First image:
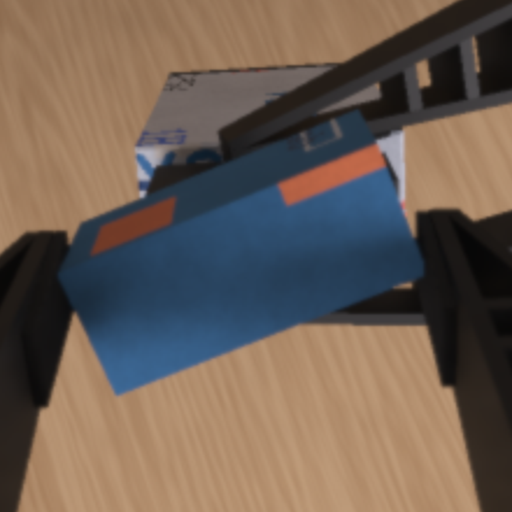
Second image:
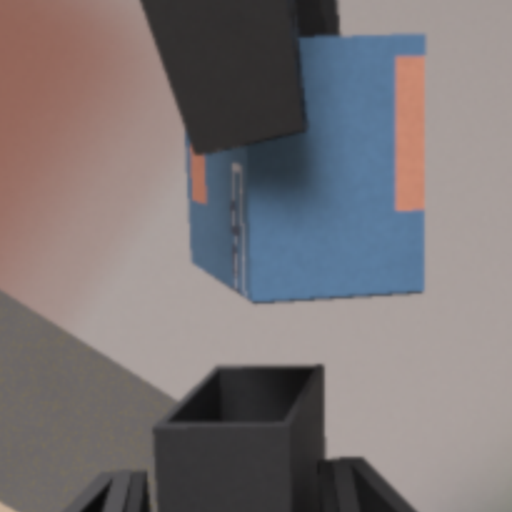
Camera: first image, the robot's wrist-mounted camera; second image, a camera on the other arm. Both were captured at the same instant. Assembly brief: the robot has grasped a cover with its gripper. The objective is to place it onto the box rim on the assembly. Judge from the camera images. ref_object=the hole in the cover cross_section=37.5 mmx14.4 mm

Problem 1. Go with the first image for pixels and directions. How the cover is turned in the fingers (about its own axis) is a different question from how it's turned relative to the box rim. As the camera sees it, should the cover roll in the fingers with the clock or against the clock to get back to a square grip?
with the clock
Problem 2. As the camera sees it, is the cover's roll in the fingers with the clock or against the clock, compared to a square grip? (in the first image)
against the clock
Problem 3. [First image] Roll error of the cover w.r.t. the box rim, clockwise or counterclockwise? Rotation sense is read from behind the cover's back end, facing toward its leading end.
Counterclockwise
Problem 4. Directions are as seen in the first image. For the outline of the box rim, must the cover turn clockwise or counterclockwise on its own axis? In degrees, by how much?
Clockwise, 19°
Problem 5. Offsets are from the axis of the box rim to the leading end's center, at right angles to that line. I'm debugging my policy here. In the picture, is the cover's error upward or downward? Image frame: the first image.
Upward
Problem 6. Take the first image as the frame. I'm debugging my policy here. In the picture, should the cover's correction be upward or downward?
Downward
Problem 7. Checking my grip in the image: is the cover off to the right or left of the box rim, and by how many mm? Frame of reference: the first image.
Left, 4.5 mm
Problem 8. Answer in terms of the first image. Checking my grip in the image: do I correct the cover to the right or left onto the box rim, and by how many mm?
Right, 4.5 mm
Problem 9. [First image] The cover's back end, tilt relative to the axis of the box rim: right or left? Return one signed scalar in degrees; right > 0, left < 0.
1
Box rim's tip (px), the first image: [274, 232]
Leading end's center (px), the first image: [241, 222]
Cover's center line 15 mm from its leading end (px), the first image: [242, 254]
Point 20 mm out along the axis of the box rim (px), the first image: [276, 272]
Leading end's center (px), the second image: [293, 277]
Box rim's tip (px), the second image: [248, 392]
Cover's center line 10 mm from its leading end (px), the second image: [291, 182]
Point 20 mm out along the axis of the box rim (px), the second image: [241, 202]
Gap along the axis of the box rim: 11.8 mm
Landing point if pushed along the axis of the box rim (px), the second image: [296, 385]
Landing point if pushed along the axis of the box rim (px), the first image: [242, 201]
